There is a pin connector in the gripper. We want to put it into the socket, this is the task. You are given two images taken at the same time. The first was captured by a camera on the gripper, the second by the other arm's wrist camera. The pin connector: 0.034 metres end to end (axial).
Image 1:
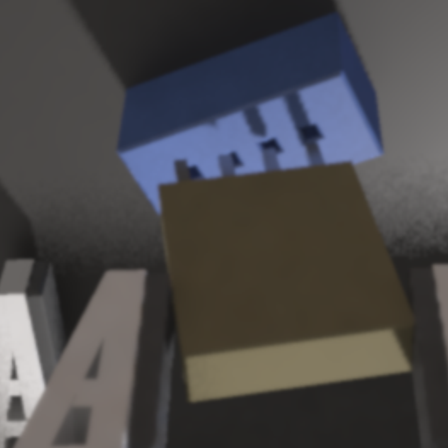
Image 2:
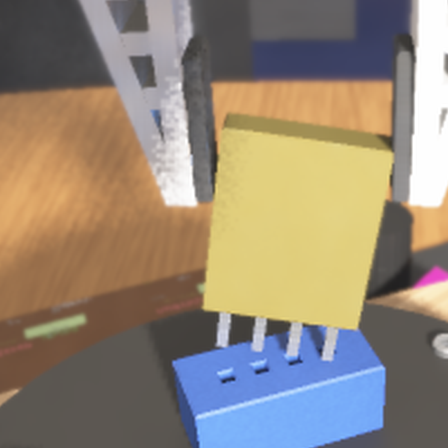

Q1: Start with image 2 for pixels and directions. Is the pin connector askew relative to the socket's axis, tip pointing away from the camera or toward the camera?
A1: Toward

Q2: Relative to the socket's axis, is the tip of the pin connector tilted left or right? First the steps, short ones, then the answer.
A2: Tip at [274, 350]
30 mm back along its center line: [304, 160]
If it were straight, that would be at [264, 167]
The difference has a component of 40.8 px right
At about 7.98 px/mm, that's 40.8 / 7.98 = 5.1 mm
Its tail end leans asin(5.1 / 30) = 10° that way, so its tip points left
So: Left

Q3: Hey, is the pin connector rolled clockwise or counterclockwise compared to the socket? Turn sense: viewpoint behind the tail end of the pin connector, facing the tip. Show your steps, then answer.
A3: Across its tip, its midline runs from [217, 342] to [332, 358]
Matched to the socket, that would run from [219, 356] to [327, 345]
So it's rolled about 22° clockwise
So: Clockwise

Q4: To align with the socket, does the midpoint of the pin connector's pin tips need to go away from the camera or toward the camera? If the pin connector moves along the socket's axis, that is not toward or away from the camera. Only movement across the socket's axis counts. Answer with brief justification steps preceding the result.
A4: Image 2: tip at [274, 350], socket at [277, 362]
Image 1: tip at [246, 157], socket at [250, 154]
Let g be the gap along the axis, d the offset away from image 2's camera, and s the offset to the right in image 2
s ≈ -0.3 mm
In image 2 it looks 1.8 mm out along the axis: 0.75 g + 0.66 d = 1.8
In image 1 it looks 0.3 mm out along the axis: 0.63 g - 0.77 d - 0.11 s = 0.3
Solving: g = 1.6 mm, d = 0.9 mm
So: Toward
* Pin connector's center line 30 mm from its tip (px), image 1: [293, 333]
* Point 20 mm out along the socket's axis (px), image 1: [248, 276]
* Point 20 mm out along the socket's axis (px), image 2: [271, 247]
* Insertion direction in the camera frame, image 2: [0.03, 0.74, 0.67]
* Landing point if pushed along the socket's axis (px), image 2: [275, 358]
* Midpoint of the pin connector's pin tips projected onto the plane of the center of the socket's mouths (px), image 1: [246, 148]
